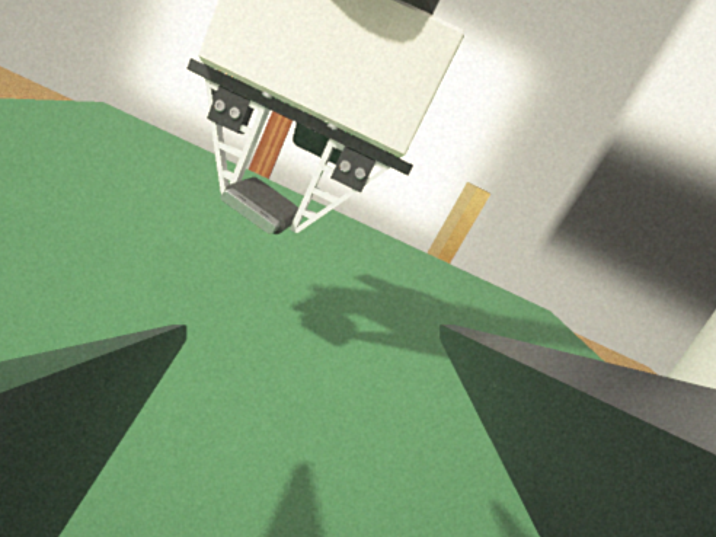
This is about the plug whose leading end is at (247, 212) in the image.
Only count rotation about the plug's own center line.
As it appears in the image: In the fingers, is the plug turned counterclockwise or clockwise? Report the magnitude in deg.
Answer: Clockwise, 9.2°
